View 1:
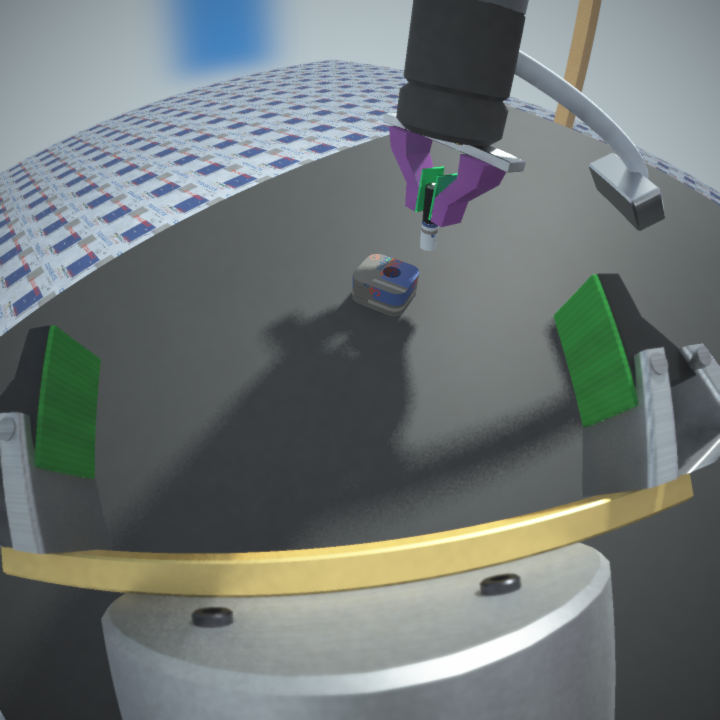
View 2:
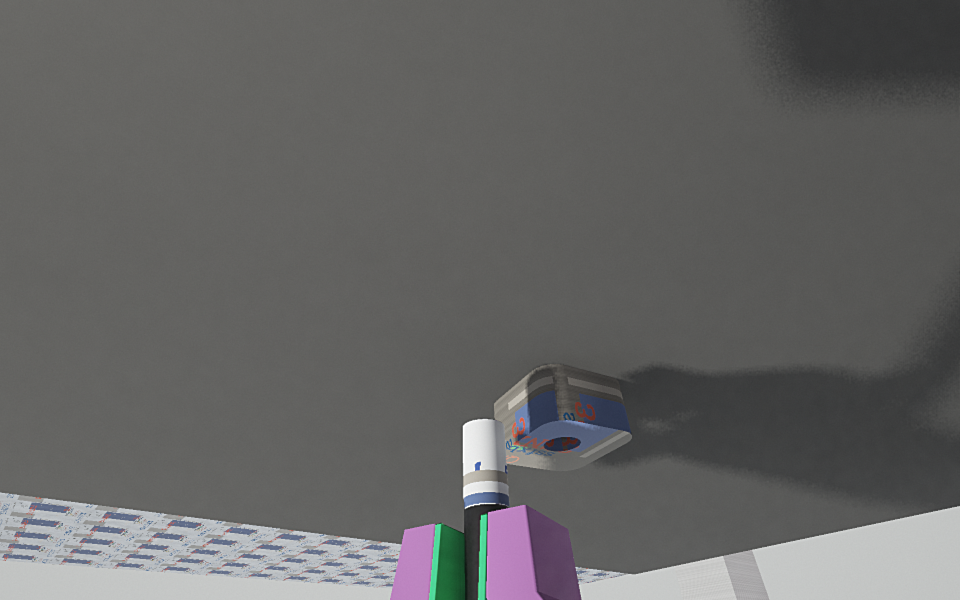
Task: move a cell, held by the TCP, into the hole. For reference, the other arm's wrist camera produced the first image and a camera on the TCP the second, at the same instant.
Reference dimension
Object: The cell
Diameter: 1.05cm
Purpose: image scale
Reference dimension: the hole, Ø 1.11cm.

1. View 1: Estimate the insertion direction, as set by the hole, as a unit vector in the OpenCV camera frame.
[-0.03, 0.64, 0.77]

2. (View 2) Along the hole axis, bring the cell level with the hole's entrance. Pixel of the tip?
[482, 411]

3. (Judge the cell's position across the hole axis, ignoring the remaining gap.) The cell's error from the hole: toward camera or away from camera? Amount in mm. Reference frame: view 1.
Away from camera, 27.5 mm.

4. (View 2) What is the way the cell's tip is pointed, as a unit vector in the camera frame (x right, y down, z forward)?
[-0.03, -0.81, 0.59]

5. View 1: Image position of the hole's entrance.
[391, 272]

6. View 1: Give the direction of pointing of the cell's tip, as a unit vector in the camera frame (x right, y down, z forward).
[0.01, 0.66, 0.75]

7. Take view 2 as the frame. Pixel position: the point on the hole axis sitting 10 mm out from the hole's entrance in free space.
[567, 478]

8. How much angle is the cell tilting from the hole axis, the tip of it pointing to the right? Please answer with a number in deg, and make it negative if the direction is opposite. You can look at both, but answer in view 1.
+2

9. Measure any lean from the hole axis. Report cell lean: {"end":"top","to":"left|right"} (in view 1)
{"end":"top","to":"left"}

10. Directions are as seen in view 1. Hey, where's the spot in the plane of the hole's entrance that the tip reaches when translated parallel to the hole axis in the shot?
[426, 251]

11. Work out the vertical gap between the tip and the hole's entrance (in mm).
3.8 mm

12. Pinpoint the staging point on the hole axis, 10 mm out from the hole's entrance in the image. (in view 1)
[393, 258]

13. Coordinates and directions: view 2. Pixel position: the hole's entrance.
[562, 444]

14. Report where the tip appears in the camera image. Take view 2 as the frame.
[483, 425]

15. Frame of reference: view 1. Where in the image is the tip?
[427, 247]
